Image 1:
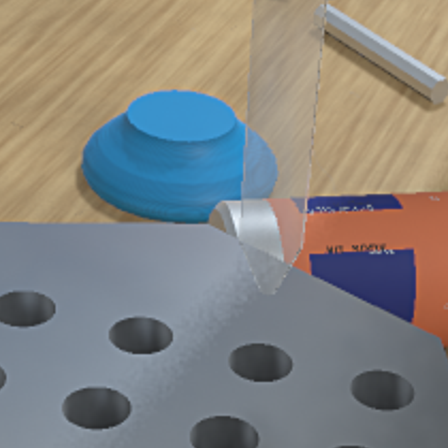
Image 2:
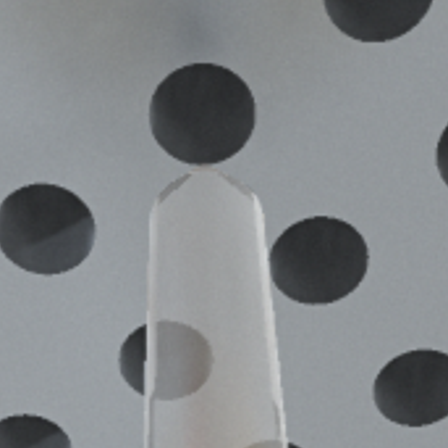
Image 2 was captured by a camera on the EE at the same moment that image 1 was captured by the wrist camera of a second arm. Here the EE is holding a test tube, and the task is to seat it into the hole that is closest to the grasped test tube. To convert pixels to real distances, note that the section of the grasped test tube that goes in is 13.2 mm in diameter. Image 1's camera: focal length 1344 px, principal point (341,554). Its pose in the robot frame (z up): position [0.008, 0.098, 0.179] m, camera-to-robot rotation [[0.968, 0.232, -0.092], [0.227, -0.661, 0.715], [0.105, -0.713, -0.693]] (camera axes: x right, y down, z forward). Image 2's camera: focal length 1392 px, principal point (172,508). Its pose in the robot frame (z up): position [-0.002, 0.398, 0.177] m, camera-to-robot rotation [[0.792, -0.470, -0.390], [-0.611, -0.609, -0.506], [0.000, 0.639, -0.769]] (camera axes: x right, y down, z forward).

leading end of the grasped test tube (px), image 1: (267,290)
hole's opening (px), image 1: (260,362)
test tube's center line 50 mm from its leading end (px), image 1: (285,61)
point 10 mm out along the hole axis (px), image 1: (263,324)
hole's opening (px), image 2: (202,115)
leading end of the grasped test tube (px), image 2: (204,177)
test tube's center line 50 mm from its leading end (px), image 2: (214,420)
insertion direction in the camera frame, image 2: [0.00, -0.64, 0.77]
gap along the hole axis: 18 mm
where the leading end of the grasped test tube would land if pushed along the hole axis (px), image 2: (202,113)
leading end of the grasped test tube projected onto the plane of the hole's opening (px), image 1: (261,362)

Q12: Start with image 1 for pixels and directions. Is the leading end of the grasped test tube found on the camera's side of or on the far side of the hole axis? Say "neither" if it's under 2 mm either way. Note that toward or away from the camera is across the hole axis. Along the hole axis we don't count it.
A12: neither

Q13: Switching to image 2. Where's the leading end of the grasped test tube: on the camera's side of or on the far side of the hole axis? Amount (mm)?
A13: 0 mm

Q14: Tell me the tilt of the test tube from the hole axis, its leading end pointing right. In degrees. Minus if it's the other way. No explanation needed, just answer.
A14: 0.0

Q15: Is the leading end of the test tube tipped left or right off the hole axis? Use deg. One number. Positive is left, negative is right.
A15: 0.0
